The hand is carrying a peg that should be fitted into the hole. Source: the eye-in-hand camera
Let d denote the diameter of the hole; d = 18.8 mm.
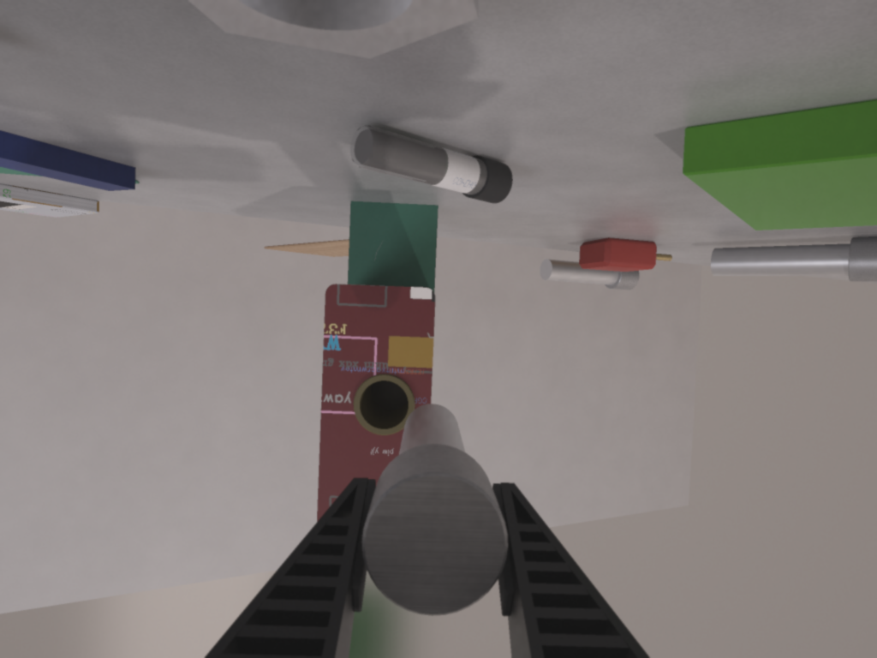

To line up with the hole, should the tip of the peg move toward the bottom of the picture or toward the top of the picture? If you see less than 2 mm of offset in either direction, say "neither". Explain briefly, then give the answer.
Tip at (431, 430), hole at (384, 404)
Gap along the axis ≈ 33.0 mm
Pushed straight in, it lands at (431, 413)
Its miss has a component of 8.3 px toward the bottom of the picture
Scale that way ≈ 2.6 px/mm
Offset = 8.3 / 2.6 = 3.2 mm
So: up

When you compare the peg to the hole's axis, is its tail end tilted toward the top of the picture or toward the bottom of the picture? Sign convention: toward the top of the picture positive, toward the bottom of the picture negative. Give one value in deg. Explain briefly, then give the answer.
Tip at (431, 430)
50 mm back along its center line: (432, 473)
If it were straight, that would be at (432, 473)
The difference has a component of 0.0 px toward the top of the picture
At about 4.12 px/mm, that's 0.0 / 4.12 = 0.0 mm
Its tail end leans asin(0.0 / 50) = 0° that way
So: 0

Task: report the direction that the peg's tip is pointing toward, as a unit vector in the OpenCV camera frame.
[-0.02, -0.03, 1.00]

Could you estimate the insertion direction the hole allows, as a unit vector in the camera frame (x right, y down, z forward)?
[-0.02, -0.03, 1.00]

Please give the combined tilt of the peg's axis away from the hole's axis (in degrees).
0 degrees
